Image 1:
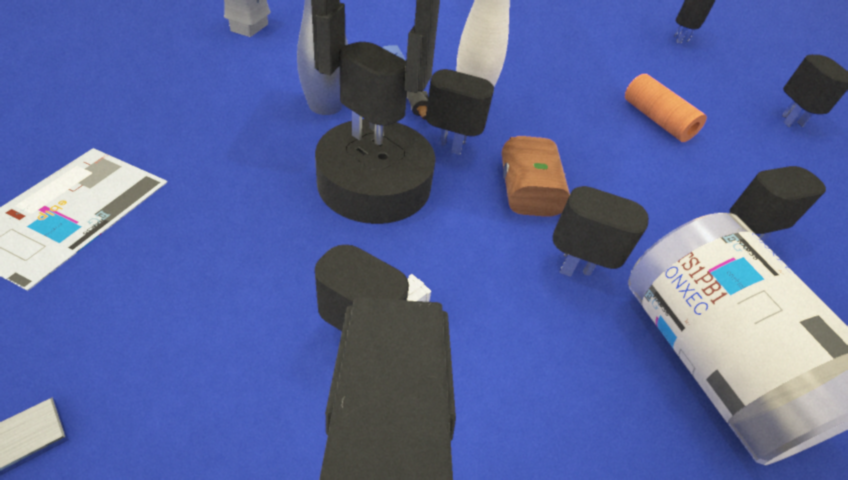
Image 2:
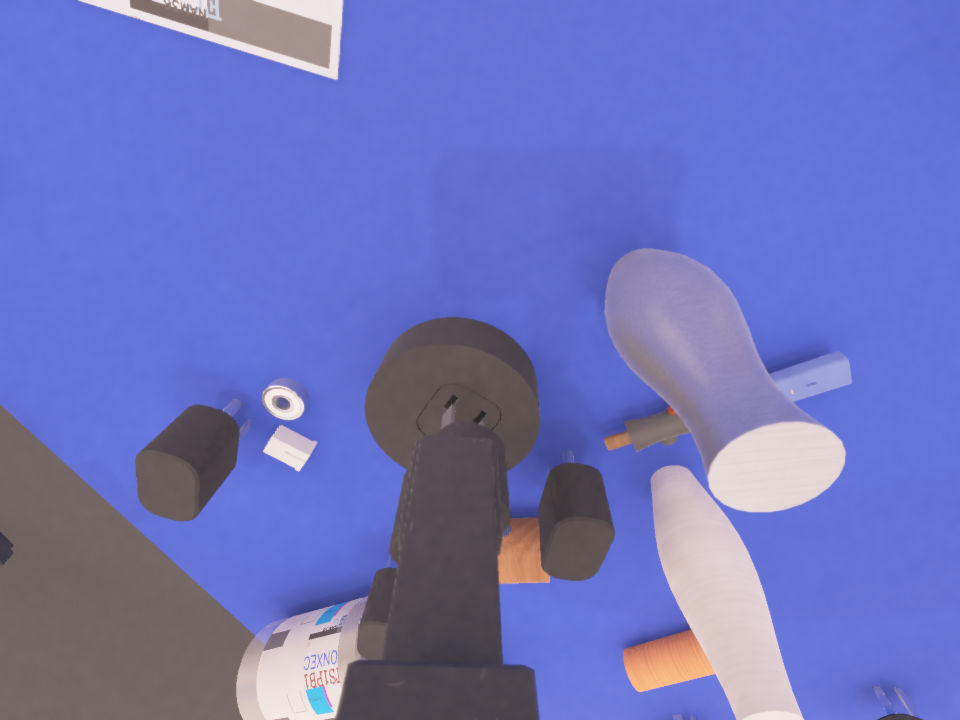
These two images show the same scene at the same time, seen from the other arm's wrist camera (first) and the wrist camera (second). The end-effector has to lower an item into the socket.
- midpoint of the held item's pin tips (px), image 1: (371, 138)
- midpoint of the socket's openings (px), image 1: (375, 150)
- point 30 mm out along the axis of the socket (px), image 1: (377, 105)
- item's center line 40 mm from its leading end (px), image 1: (373, 70)
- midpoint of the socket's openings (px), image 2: (458, 419)
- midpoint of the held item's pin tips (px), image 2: (455, 427)
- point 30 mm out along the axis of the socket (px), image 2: (447, 478)
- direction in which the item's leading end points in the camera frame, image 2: [-0.01, -0.49, 0.87]
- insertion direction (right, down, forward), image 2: [0.07, -0.52, 0.85]
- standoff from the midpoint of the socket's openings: 8 mm
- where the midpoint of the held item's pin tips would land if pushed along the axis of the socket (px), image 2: (458, 414)
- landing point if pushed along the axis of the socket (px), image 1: (371, 149)
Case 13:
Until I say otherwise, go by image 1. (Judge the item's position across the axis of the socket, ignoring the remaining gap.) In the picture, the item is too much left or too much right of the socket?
Too much left
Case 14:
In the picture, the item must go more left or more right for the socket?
More right
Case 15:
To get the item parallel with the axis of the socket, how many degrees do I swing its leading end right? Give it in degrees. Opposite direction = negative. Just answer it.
-1
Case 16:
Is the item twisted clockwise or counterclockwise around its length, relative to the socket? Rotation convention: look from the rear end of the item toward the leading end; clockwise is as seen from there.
clockwise
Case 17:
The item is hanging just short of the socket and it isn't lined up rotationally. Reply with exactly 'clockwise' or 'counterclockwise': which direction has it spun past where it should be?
clockwise
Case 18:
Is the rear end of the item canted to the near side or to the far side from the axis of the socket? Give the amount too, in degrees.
far side, 5 degrees
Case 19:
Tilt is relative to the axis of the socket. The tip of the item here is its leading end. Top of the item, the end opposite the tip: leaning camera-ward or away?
Away
